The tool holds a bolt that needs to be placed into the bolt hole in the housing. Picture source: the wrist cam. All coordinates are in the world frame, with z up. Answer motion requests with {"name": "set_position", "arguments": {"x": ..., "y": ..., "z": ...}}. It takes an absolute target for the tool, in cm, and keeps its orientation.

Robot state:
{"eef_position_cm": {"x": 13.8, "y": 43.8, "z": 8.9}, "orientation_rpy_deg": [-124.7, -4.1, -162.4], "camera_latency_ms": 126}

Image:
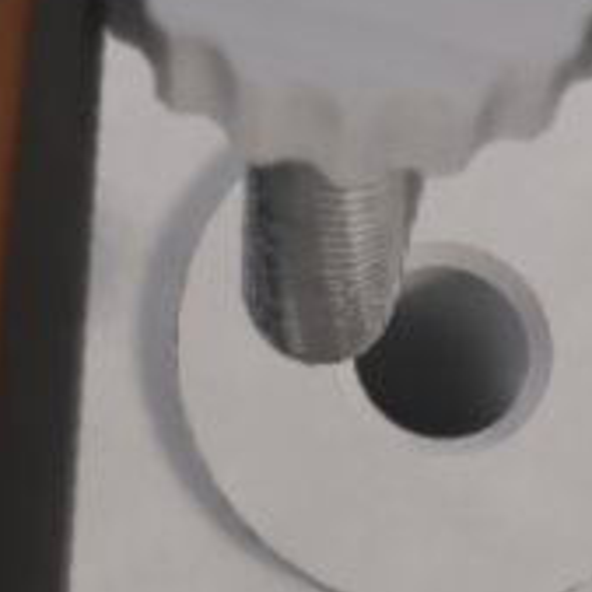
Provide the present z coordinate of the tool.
8.9
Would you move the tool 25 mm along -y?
{"name": "set_position", "arguments": {"x": 13.8, "y": 41.3, "z": 8.9}}
